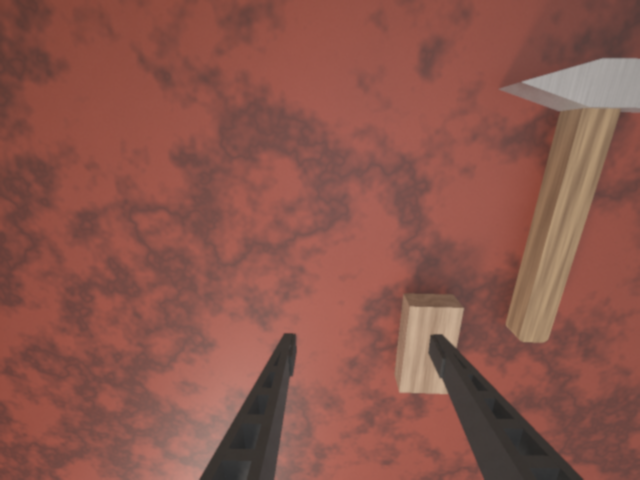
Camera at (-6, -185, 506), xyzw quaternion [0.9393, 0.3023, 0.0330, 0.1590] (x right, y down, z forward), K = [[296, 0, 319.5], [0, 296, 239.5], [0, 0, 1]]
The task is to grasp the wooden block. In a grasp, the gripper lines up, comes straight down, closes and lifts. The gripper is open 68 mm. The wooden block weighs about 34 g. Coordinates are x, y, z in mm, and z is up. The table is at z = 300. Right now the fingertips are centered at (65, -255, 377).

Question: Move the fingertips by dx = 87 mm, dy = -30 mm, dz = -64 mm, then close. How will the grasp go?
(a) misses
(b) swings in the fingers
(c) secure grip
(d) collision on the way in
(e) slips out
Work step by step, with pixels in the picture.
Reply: Open fingertips: (374, 370) and (461, 371)
Their height above the table: 13 mm
Way in: clear.
The fingers overlap it by 6 mm from their tips.
Width at the pads: 38 mm
Once gripped, the pads press on it about 5° from head-on.
Weight: about 34 g
Center of mass: (425, 344), 23 mm horizontally from the middle of where it's gripped
The pads can hold that.
Answer: c

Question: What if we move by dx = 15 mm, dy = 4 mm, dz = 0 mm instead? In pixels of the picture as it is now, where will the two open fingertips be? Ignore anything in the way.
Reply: (324, 351) and (456, 352)

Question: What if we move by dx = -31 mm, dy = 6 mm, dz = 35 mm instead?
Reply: (228, 350) and (406, 352)
